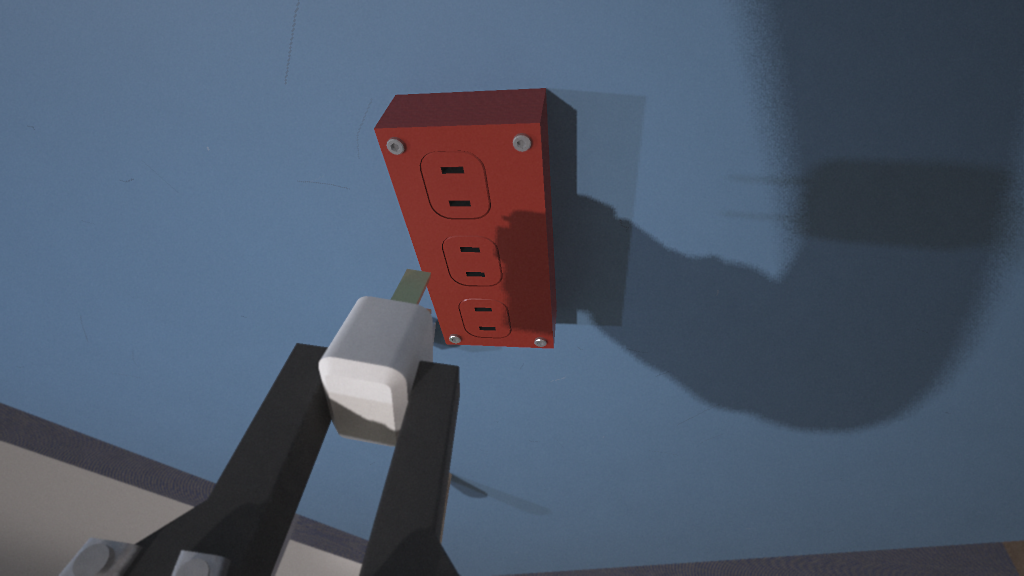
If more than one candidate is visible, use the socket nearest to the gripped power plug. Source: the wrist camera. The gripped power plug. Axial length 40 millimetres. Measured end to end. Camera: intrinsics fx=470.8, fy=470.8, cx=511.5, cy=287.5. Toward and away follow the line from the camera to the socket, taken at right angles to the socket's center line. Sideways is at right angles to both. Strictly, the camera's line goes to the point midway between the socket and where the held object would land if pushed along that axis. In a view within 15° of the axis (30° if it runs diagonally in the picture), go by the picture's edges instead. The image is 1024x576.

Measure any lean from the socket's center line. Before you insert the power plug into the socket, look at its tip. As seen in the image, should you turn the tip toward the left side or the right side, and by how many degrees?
The left side, 4 degrees
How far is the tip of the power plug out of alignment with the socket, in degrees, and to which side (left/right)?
4 degrees, right
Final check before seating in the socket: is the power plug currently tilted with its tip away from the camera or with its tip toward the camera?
It is tilted with its tip 8° away from the camera.
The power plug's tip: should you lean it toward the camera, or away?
toward
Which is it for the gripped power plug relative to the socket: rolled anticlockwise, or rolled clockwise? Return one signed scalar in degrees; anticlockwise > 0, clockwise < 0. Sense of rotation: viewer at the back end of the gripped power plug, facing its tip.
-10
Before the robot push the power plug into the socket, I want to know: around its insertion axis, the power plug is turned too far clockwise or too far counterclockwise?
Too far clockwise
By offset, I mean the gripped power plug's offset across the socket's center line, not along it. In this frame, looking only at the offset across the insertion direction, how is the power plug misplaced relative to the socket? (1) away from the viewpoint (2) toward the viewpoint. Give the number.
1
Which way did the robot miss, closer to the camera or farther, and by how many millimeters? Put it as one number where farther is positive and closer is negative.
+4 mm
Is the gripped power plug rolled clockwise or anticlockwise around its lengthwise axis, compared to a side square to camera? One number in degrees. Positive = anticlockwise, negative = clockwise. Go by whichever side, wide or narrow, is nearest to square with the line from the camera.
20
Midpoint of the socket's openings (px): (456, 187)
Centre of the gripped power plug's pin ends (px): (420, 290)
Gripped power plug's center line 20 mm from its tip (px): (395, 344)
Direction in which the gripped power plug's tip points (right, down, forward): [0.14, -0.62, 0.77]
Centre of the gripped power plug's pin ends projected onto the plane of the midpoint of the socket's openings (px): (453, 195)
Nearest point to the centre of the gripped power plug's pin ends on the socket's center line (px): (423, 282)
